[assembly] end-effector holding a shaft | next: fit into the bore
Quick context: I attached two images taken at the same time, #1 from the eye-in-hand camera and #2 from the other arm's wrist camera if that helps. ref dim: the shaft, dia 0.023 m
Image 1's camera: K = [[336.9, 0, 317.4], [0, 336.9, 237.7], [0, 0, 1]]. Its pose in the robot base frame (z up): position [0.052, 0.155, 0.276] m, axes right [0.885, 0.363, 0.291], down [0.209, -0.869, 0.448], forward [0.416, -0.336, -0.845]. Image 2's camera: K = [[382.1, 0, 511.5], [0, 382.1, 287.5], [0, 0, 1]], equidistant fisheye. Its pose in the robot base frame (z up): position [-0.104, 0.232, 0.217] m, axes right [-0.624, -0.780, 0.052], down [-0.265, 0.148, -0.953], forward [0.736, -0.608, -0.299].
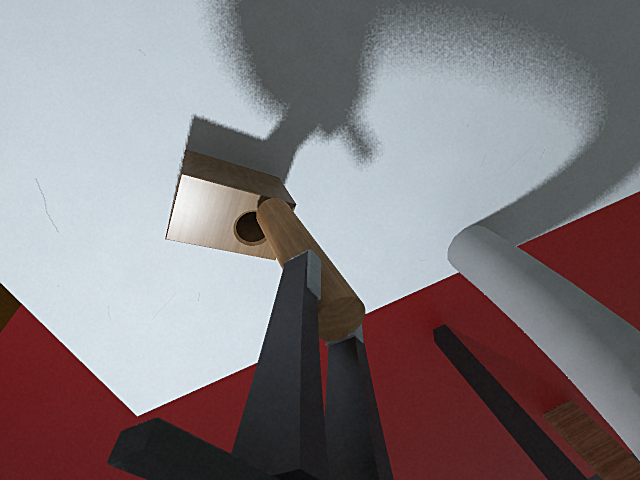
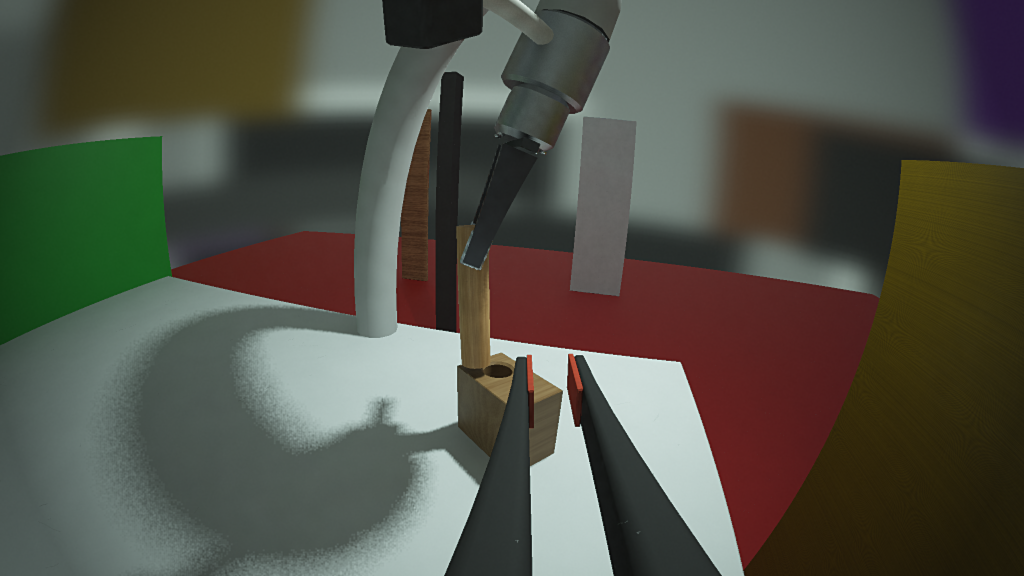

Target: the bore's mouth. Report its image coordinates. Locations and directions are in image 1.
(253, 228)
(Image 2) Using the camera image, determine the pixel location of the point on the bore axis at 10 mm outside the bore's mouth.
(498, 358)
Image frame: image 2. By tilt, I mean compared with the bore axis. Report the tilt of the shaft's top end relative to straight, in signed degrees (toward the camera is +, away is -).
-4°
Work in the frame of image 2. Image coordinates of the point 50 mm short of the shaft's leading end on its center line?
(474, 301)
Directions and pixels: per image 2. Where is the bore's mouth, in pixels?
(498, 369)
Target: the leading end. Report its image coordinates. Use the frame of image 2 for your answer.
(476, 362)
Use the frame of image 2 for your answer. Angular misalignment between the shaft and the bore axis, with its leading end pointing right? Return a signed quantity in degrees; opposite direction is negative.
3
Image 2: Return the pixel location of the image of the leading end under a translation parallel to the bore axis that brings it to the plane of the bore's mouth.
(475, 370)
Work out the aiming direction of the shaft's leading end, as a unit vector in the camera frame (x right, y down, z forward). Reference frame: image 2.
[0.00, 0.97, 0.24]
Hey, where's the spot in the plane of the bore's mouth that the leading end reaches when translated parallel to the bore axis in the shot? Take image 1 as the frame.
(271, 209)
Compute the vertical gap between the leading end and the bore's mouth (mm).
7.7 mm
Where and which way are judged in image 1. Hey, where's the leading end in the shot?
(273, 214)
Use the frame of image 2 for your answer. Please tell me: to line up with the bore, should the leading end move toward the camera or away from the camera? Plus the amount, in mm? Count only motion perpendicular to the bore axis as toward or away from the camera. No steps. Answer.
away, 3.6 mm
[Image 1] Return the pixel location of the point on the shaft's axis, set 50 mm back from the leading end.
(297, 251)
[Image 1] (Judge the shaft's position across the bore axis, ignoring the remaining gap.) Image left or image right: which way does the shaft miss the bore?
Image right
